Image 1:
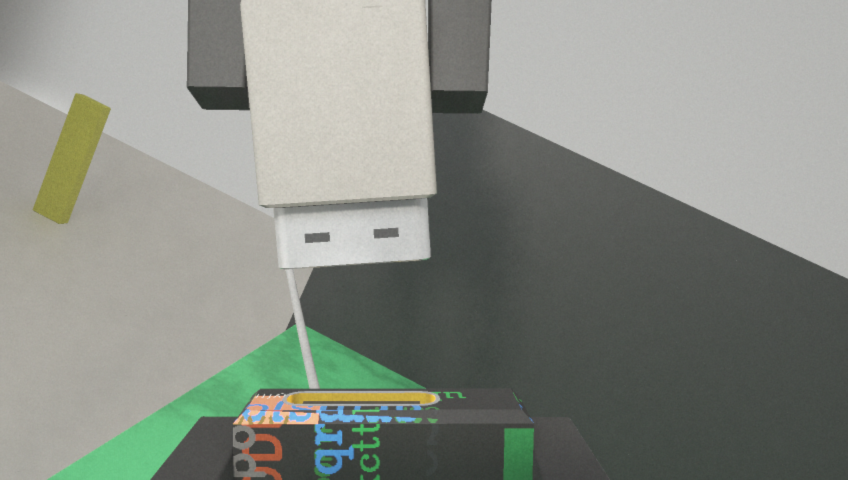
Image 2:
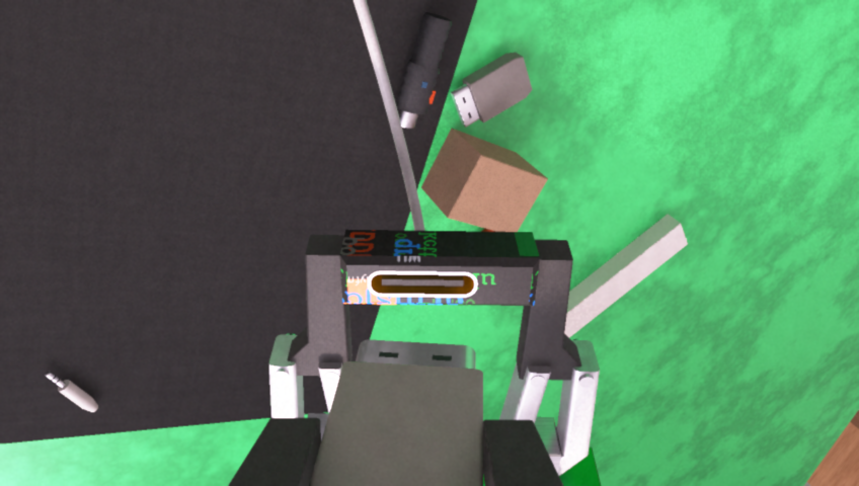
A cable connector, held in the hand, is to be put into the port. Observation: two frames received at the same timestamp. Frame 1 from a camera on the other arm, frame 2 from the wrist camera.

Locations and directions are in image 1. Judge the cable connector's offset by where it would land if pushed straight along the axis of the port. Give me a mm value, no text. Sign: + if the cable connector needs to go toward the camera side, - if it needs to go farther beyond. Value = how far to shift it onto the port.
-1.8
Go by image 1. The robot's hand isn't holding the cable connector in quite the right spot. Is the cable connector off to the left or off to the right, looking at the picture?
It's off to the left.
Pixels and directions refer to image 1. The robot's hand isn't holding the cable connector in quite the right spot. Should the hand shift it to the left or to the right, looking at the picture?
It should shift it to the right.
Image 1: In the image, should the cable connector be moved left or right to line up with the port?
Right
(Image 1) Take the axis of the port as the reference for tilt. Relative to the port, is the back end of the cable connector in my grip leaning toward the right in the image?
No
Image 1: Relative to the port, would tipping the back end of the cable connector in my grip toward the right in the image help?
Yes
